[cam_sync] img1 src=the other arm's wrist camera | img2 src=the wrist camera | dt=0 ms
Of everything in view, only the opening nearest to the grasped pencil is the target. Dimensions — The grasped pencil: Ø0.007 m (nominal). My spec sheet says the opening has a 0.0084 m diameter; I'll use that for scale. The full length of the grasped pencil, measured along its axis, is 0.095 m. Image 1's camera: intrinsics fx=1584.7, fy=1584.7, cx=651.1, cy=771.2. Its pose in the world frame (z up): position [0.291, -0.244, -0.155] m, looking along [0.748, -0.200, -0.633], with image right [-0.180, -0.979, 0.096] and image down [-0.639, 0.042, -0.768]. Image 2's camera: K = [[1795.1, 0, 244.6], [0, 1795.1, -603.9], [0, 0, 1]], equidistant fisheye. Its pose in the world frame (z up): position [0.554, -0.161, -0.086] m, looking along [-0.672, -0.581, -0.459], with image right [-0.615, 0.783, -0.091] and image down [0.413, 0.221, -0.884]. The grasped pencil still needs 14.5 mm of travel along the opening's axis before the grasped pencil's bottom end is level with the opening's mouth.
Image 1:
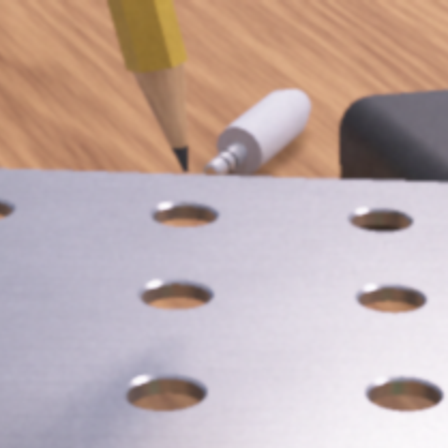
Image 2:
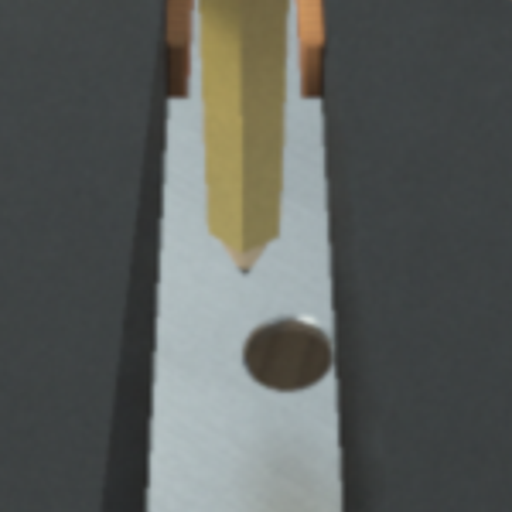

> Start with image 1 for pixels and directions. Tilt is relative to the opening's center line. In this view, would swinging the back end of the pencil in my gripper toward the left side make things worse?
Yes
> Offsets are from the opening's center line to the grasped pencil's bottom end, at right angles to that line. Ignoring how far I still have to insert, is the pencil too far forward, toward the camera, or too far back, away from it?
It's too far back.
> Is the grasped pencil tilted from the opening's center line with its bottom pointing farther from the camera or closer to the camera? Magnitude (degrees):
Closer, 6 deg
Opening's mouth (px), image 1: (176, 294)
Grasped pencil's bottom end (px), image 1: (186, 171)
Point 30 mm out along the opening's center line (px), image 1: (150, 36)
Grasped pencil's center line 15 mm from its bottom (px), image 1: (149, 35)
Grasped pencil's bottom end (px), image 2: (245, 271)
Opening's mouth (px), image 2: (289, 353)
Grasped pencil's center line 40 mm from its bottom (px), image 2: (245, 55)
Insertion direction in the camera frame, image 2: [0.09, 0.88, 0.46]
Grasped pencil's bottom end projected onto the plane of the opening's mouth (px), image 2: (258, 353)
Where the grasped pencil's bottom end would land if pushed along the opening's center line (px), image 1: (196, 289)
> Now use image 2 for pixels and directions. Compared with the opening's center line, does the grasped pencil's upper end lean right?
Yes
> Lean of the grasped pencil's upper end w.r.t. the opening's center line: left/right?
Right
